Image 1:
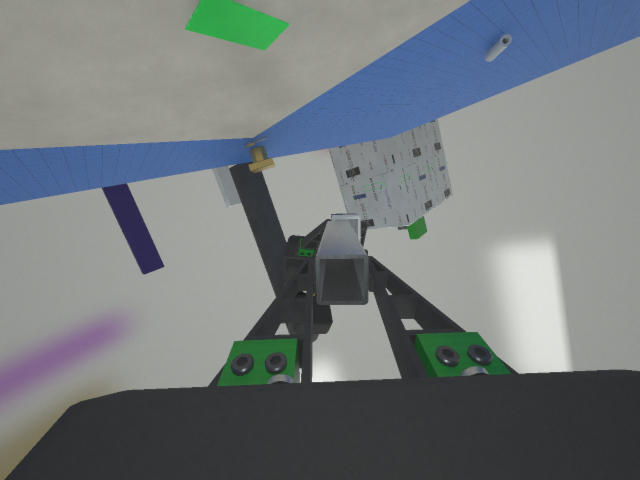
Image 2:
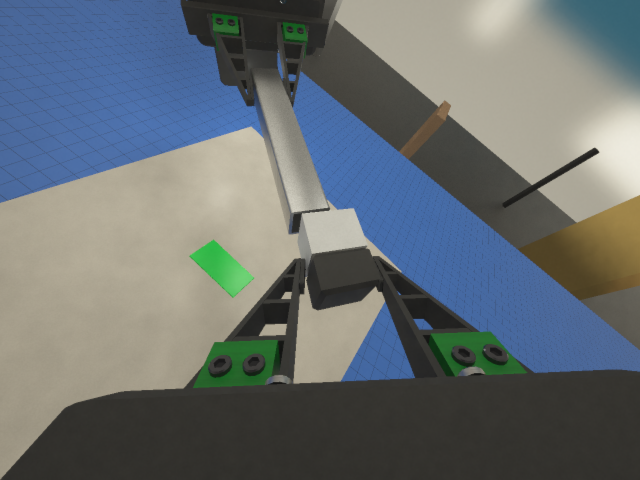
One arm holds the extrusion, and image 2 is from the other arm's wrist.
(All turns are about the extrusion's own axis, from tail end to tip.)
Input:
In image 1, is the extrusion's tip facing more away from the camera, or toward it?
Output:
Away
